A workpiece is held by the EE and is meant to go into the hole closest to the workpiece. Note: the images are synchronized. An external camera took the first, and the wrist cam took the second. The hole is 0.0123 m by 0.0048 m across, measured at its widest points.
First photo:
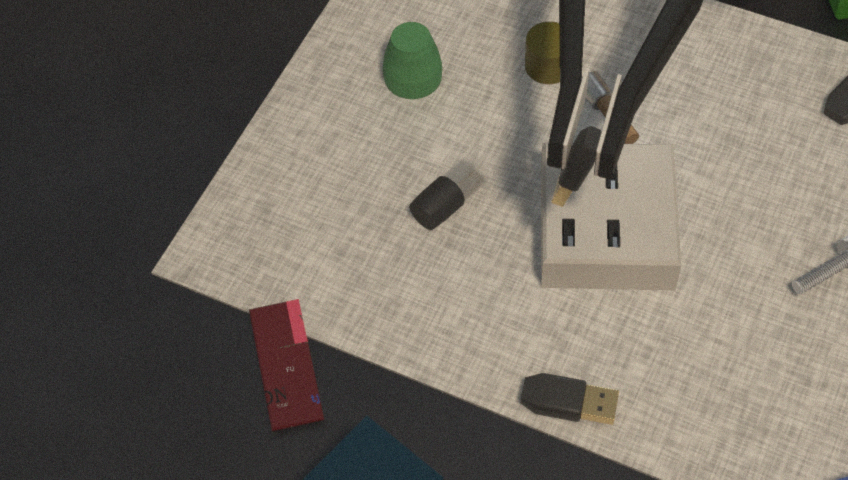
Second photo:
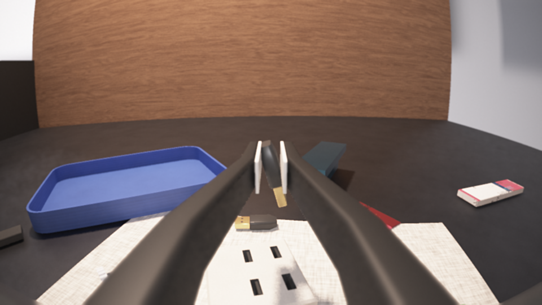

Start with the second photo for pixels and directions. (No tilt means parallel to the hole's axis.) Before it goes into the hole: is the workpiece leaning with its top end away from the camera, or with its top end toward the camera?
toward
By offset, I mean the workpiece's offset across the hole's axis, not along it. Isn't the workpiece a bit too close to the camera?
No
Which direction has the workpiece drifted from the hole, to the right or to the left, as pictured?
It has drifted to the right.
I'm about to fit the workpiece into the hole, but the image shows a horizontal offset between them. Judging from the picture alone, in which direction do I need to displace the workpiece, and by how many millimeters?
Left, 3.4 mm.
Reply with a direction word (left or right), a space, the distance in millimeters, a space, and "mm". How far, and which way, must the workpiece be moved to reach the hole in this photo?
left 3.4 mm
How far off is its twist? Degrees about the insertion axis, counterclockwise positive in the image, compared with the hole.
-14
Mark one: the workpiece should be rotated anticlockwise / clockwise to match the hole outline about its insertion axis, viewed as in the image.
anticlockwise
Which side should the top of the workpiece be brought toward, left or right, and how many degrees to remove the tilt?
Right, 15°
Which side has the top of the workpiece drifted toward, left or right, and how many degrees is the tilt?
Left, 15°
